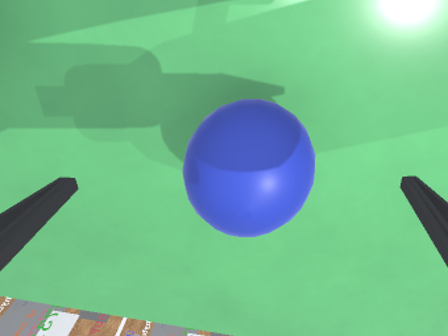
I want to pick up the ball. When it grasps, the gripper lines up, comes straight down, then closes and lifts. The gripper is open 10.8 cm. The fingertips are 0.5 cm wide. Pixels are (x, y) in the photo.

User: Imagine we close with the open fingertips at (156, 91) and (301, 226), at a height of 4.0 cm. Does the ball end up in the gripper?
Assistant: Yes.
